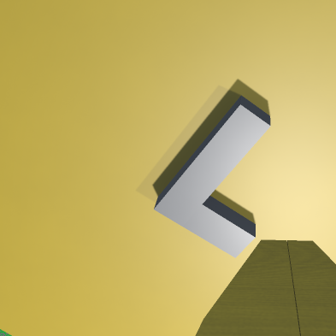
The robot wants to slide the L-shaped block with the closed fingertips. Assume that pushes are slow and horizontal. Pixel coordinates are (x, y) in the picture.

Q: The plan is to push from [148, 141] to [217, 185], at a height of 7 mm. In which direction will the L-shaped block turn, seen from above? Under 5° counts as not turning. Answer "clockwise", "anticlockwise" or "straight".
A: straight
